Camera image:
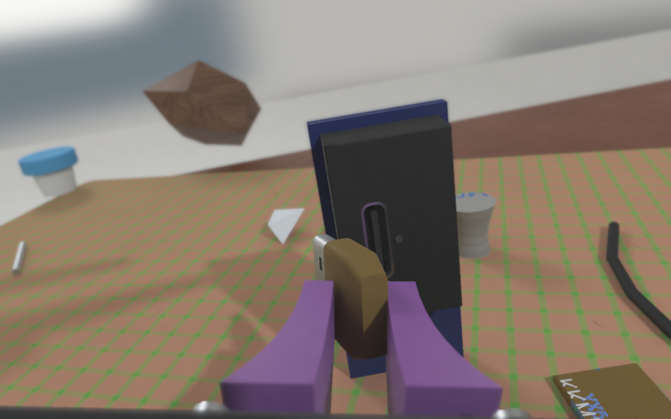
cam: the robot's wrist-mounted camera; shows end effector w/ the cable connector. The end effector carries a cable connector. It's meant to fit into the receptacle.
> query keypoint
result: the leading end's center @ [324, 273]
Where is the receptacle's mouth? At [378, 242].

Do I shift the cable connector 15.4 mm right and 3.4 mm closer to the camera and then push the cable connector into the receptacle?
No. Tilt the cable connector's tail end 18° left and 7° farther from the camera, pivoting on its leading end. Turn it 7° counterclockwise, as seen from its tail end. Then make that move, and push it straight in.
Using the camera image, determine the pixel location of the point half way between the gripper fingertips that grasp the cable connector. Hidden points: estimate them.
[359, 307]
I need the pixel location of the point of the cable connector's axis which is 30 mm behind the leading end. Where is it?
[375, 315]
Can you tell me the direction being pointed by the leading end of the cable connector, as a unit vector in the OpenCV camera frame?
[-0.36, -0.17, 0.92]
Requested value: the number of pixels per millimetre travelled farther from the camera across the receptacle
3.5
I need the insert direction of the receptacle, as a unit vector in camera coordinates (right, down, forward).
[-0.09, -0.37, 0.92]
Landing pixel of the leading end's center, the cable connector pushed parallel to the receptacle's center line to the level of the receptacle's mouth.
[323, 269]
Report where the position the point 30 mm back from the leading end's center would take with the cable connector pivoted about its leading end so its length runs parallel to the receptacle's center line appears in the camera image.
[335, 346]
